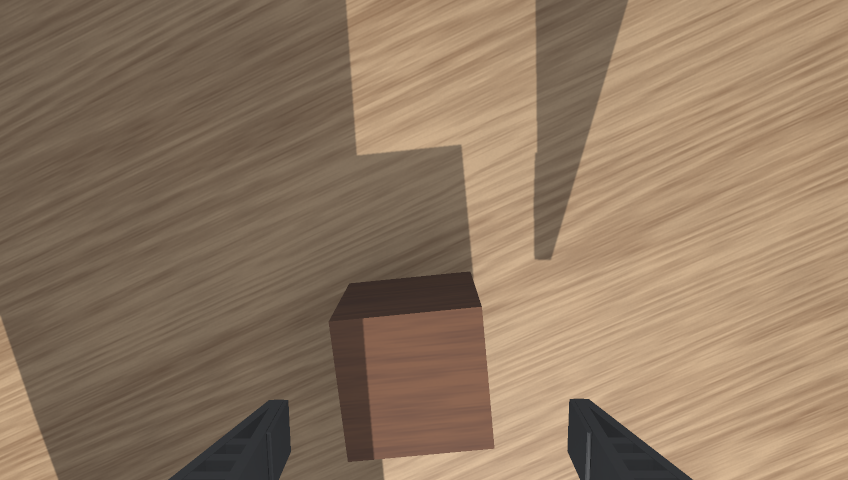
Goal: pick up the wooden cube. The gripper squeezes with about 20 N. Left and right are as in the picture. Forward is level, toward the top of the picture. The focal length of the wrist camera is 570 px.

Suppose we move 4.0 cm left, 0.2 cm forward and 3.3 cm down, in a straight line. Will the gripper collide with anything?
Yes

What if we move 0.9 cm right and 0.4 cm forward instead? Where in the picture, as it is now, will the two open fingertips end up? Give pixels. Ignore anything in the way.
[319, 412] and [599, 412]

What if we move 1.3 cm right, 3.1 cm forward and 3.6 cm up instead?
[307, 374] and [678, 373]
